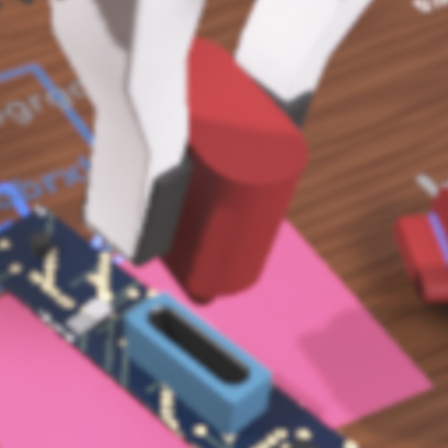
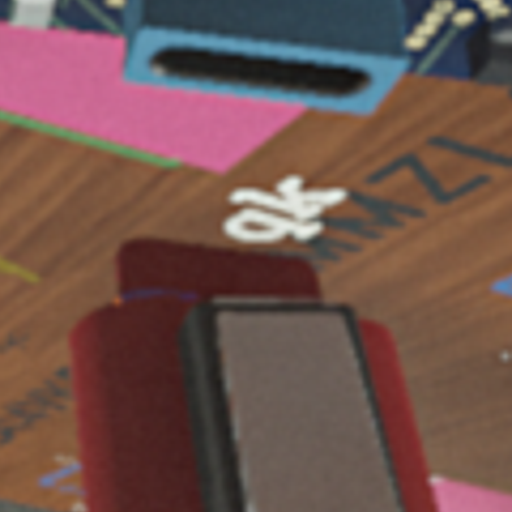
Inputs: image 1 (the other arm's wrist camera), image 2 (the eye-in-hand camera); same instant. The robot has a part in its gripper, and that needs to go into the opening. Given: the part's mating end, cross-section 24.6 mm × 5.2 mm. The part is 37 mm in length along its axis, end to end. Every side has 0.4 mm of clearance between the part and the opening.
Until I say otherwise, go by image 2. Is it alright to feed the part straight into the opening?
No. Tilt the part's rear end 8 degrees to the left, pivoting on its leading end. Turn it 13 degrees anticlockwise, as seen from its rear end. Move the part 5.3 mm to the right and 2.8 mm toward the viewer. Then slide it straight in.
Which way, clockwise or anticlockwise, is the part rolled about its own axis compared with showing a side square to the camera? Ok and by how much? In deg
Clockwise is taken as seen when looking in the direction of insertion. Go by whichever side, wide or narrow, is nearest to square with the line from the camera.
Clockwise, 33 degrees
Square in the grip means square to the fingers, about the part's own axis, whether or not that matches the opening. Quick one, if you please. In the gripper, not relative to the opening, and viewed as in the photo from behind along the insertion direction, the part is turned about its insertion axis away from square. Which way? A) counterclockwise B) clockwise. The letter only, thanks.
B
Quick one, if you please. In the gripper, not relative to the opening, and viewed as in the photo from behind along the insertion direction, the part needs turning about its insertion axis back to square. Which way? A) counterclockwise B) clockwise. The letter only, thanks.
A
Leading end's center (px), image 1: (173, 261)
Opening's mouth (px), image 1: (197, 344)
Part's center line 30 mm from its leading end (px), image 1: (208, 138)
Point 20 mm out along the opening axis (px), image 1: (204, 275)
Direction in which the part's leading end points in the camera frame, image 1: [-0.08, 0.56, 0.82]
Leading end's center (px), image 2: (214, 257)
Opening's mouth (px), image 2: (258, 72)
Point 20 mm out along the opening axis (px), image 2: (263, 219)
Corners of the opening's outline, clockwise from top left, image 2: (161, 45), (374, 71), (354, 98), (149, 73)
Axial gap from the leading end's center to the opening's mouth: 23.4 mm
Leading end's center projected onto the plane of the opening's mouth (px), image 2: (213, 87)
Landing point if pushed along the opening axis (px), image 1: (167, 343)
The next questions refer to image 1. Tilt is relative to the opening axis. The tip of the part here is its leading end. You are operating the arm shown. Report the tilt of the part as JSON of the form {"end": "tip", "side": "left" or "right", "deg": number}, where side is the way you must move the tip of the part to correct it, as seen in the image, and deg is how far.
{"end": "tip", "side": "right", "deg": 8}
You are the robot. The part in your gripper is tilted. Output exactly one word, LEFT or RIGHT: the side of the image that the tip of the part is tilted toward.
LEFT
